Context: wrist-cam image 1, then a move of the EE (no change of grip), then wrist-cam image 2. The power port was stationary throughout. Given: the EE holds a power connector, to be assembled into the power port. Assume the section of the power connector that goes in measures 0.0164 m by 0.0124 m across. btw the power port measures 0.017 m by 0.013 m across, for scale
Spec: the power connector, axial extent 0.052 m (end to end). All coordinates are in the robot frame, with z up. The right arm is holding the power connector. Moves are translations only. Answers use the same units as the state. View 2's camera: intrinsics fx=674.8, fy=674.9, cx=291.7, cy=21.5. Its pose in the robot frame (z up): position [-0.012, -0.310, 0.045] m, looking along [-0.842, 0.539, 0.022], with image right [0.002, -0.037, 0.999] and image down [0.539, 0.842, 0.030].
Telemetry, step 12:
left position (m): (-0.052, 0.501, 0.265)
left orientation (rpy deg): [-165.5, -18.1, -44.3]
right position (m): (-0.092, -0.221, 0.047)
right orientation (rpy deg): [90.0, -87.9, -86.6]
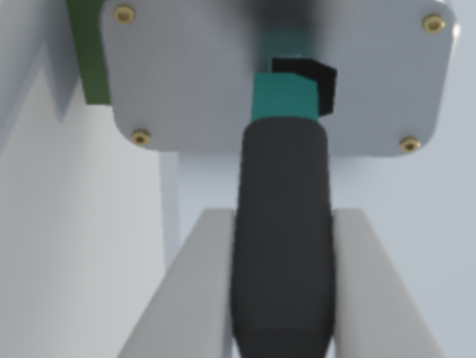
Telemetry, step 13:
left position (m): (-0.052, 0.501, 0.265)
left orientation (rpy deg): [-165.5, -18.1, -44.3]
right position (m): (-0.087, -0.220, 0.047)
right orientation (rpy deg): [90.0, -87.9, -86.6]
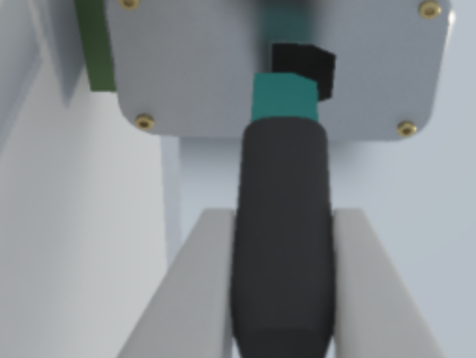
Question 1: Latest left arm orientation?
[-165.5, -18.1, -44.3]
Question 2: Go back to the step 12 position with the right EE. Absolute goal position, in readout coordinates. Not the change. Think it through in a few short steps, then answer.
Now at (-0.087, -0.220, 0.047)
Move by (-0.005, -0.001, 0.000)
x: -0.087 - 0.005 = -0.092
y: -0.220 - 0.001 = -0.221
z: 0.047 + 0.000 = 0.047
Answer: (-0.092, -0.221, 0.047)
